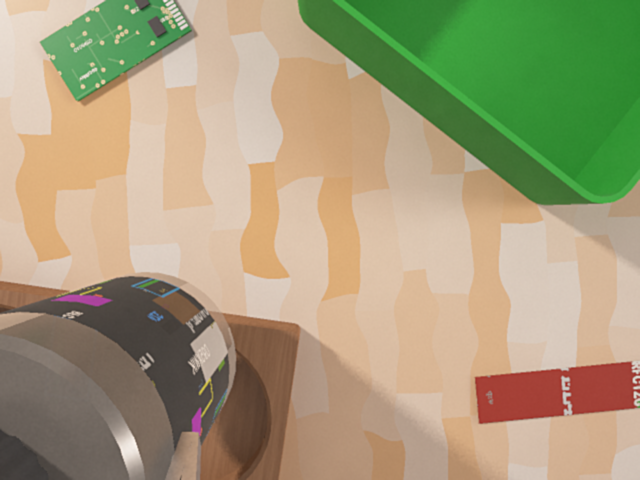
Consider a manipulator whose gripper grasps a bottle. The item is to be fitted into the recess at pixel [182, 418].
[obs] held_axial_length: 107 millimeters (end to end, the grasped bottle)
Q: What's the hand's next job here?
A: Move the bottle 3 mm to the right and 36 mm toward the bottom of the picture. Then guide it straight in.
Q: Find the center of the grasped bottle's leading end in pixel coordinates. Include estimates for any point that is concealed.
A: x=149, y=357
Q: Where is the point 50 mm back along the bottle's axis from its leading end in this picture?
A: x=85, y=410
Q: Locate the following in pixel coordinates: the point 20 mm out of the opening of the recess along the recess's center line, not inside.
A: x=168, y=439
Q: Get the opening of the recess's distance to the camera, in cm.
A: 24.1 cm
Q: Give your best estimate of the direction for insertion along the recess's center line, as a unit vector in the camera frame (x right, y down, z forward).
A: [0.00, -0.05, 1.00]
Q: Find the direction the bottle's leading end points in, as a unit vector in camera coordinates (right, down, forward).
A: [0.00, -0.05, 1.00]
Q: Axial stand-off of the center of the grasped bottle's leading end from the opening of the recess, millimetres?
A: 29 mm
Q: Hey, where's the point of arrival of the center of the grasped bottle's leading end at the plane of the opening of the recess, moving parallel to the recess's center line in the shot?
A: x=173, y=338
